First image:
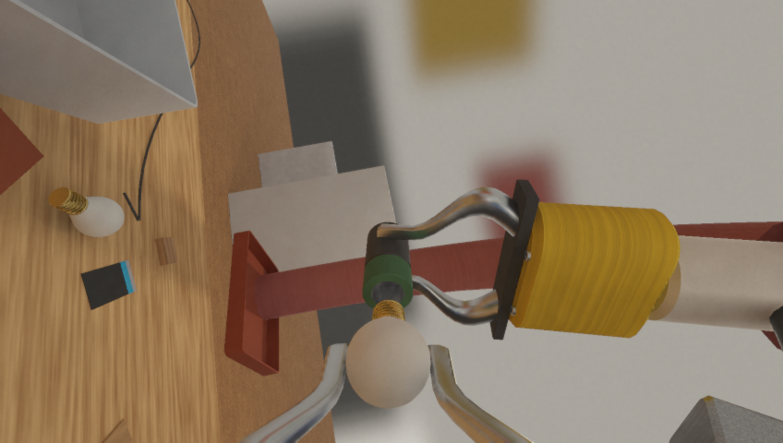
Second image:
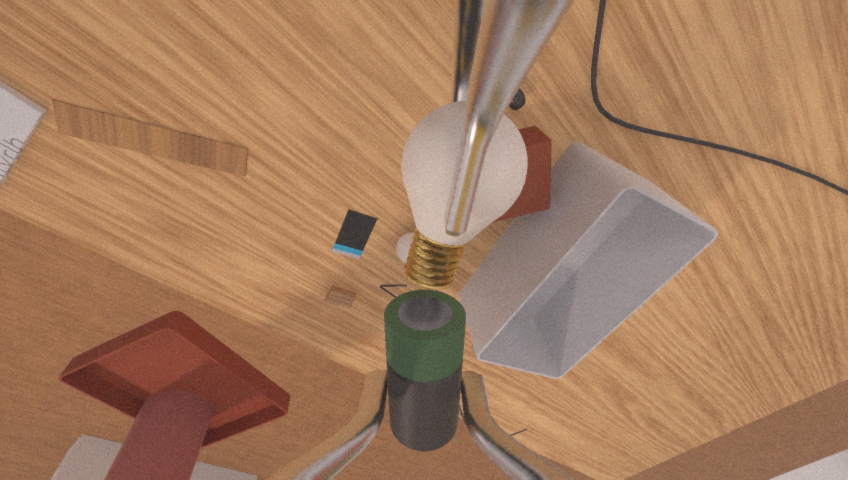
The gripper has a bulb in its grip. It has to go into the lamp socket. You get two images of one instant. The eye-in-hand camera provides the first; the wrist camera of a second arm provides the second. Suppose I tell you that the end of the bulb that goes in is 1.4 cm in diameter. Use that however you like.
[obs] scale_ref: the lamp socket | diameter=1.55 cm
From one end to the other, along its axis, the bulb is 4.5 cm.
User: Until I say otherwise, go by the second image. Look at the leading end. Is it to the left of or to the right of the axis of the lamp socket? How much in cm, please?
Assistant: 0.07 cm right
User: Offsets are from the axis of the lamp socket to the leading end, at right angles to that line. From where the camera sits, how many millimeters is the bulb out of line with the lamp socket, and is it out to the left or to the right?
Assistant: 0.7 mm, to the right
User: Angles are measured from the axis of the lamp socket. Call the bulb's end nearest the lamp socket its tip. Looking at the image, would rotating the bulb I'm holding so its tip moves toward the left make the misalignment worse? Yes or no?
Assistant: Yes
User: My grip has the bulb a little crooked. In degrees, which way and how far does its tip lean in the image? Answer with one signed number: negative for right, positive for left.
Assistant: 14.6°
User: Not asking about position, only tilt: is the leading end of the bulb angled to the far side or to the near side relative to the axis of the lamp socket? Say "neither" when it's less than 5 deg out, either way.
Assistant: neither
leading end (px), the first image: (388,313)
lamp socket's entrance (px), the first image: (387,294)
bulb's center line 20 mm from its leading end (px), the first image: (388,341)
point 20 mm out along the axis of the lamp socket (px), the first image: (387,327)
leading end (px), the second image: (427,275)
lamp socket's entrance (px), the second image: (425,312)
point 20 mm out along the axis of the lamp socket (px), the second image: (425,252)
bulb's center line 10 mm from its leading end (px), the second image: (438,244)
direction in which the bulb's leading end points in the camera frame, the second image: [-0.25, 0.86, 0.45]
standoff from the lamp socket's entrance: 1.28 cm
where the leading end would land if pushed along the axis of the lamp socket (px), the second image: (427,313)
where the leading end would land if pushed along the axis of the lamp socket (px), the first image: (388,293)
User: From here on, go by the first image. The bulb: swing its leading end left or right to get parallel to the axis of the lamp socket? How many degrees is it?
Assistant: 0.5 deg left
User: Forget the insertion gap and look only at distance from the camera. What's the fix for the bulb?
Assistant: Move it away from the camera.
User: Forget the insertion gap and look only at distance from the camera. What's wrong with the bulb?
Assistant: Too close to the camera.
